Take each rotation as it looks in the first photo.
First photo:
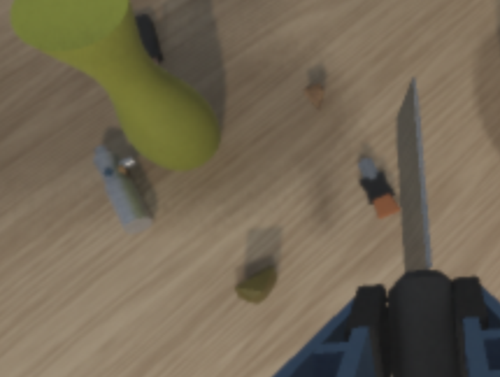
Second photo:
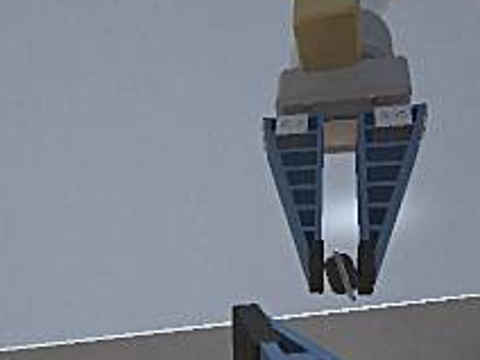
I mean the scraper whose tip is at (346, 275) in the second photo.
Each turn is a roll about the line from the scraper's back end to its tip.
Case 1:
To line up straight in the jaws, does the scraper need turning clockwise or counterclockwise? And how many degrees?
19° counterclockwise
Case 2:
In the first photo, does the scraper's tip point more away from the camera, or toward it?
Away
